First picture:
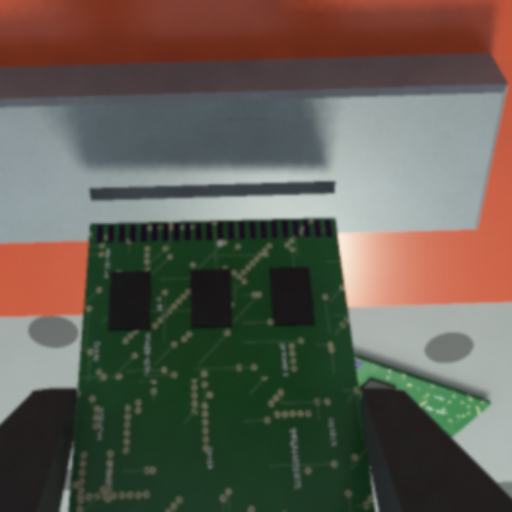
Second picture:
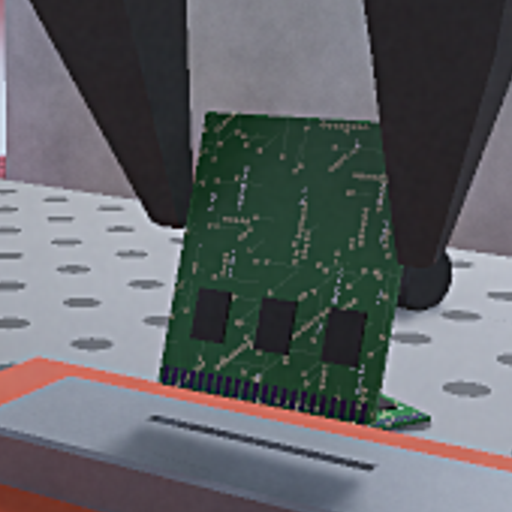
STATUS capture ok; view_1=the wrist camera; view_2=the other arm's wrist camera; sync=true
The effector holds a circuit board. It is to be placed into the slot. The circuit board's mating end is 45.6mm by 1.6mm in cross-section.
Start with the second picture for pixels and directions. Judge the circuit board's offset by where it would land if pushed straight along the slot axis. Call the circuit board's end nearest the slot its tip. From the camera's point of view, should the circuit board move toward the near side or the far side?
Toward the near side.
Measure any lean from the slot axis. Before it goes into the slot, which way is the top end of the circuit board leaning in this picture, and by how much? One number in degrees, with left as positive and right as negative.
-8°
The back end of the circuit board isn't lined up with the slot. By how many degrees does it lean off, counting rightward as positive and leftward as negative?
+8°
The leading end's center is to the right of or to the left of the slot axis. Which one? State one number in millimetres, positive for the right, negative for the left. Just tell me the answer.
0.6
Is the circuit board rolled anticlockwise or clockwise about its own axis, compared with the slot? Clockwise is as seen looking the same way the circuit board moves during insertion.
Clockwise
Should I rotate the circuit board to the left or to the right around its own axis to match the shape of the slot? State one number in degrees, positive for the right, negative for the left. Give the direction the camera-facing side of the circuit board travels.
2
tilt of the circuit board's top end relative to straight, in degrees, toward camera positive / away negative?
-17°
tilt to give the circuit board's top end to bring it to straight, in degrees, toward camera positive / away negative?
+17°
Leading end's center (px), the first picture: (213, 221)
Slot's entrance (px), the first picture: (212, 190)
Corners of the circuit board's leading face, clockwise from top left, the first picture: (91, 223), (333, 216), (332, 220), (92, 226)
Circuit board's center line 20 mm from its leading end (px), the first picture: (216, 329)
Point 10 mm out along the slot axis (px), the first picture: (213, 228)
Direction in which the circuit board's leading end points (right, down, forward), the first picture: [-0.03, -0.78, 0.62]
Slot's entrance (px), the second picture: (256, 441)
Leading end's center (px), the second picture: (260, 404)
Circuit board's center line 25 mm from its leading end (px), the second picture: (283, 274)
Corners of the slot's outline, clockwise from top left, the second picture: (146, 419), (154, 414), (377, 465), (370, 471)
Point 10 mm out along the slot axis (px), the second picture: (258, 391)
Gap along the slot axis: 7.1 mm
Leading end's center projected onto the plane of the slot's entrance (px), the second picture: (259, 439)
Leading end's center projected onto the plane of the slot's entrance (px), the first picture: (212, 195)
